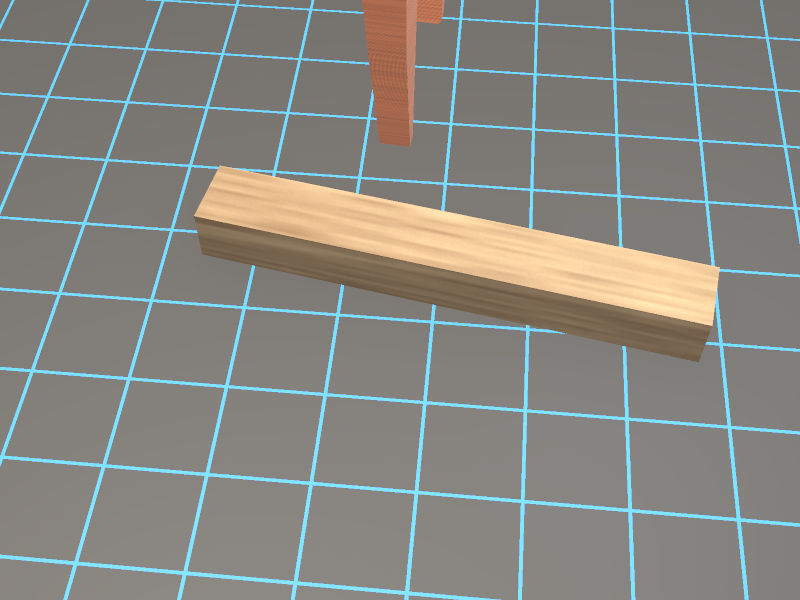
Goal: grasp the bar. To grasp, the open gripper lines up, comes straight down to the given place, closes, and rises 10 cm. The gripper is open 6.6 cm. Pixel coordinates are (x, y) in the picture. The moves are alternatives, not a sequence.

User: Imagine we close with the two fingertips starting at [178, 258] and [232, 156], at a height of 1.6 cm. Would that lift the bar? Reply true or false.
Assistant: true

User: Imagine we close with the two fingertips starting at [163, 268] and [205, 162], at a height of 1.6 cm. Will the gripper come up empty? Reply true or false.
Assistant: true

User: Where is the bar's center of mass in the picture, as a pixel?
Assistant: [451, 260]
